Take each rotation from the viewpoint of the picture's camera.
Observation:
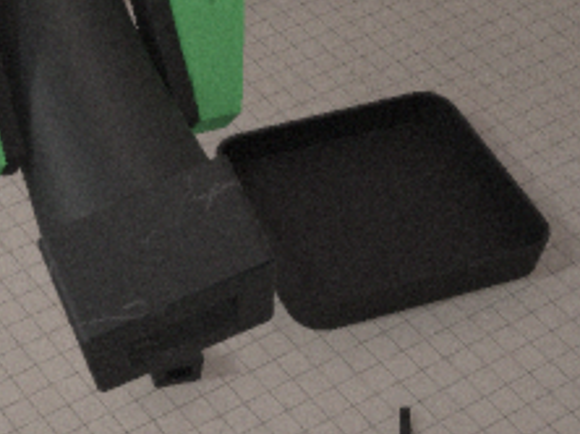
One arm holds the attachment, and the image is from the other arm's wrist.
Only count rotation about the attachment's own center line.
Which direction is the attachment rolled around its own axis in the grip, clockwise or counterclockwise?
Counterclockwise
